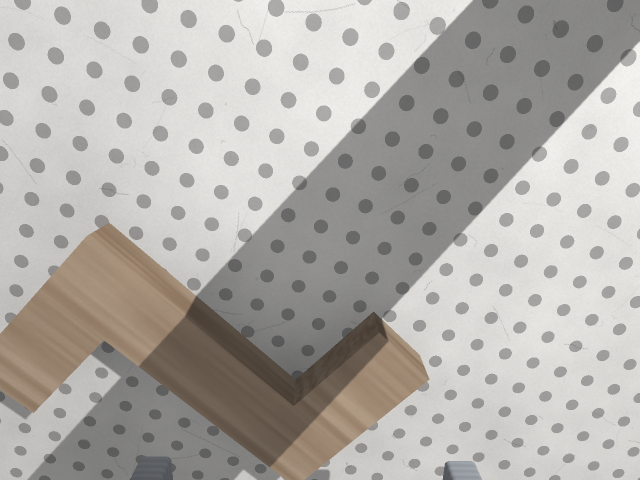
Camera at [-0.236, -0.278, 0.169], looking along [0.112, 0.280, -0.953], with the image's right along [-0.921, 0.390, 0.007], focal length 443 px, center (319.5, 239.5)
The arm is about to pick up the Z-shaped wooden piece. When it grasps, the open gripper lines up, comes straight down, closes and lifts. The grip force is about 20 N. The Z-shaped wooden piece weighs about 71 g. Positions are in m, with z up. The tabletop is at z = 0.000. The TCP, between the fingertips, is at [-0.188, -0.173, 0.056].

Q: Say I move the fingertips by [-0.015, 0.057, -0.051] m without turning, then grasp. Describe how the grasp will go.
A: A finger hits the Z-shaped wooden piece on the way in.

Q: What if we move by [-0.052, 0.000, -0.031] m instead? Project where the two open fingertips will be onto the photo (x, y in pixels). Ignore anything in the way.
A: [322, 365] and [552, 369]

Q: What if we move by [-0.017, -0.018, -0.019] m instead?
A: [208, 376] and [457, 381]

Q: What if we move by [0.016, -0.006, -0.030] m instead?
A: [153, 414] and [376, 418]
